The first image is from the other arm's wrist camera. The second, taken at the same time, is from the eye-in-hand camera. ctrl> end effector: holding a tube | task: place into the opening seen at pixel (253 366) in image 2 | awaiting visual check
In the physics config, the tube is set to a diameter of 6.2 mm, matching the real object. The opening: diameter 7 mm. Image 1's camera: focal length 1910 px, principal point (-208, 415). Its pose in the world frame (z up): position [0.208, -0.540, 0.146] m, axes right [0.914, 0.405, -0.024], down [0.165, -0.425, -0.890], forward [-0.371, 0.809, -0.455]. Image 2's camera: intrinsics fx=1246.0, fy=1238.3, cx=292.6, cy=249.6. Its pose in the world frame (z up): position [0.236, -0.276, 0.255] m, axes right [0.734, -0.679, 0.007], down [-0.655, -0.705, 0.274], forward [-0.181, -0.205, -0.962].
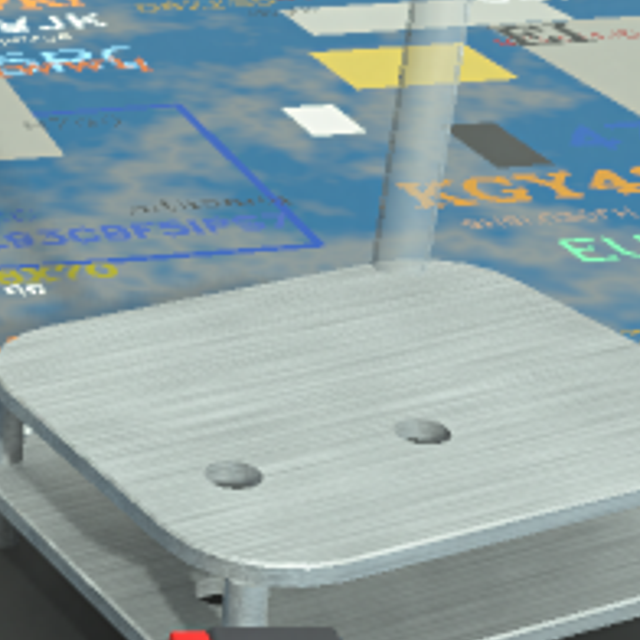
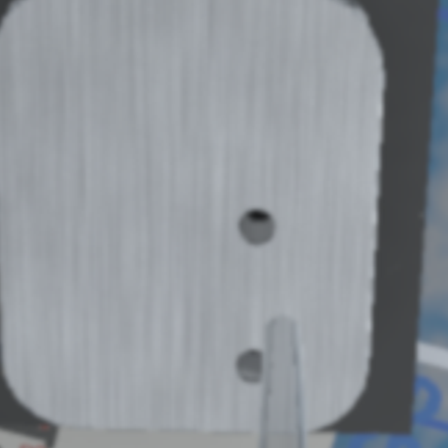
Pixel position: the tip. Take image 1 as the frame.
(399, 266)
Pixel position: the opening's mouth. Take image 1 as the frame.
(233, 475)
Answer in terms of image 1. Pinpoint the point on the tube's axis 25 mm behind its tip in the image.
(432, 52)
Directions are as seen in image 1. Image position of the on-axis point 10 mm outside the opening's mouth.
(240, 400)
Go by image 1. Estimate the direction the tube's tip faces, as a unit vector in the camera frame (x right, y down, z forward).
[0.00, 0.89, 0.45]
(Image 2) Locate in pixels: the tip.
(282, 333)
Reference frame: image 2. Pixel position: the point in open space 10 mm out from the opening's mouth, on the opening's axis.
(252, 386)
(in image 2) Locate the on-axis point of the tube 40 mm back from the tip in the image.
(283, 424)
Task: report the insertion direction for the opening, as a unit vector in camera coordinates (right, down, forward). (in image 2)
[-0.01, -0.27, 0.96]
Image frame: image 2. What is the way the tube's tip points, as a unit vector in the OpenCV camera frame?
[-0.01, -0.24, 0.97]
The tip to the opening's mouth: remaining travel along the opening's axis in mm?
26.3 mm
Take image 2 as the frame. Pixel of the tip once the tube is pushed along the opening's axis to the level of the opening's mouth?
(282, 285)
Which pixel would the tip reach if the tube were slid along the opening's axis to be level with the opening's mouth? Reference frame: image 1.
(373, 467)
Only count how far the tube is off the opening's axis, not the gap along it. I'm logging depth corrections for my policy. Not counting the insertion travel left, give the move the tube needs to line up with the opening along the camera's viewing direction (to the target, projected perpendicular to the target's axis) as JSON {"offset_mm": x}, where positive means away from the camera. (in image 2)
{"offset_mm": 16.4}
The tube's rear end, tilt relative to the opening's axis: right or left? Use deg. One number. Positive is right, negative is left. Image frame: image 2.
0
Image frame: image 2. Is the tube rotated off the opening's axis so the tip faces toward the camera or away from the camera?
away
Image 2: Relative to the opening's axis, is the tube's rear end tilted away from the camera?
no
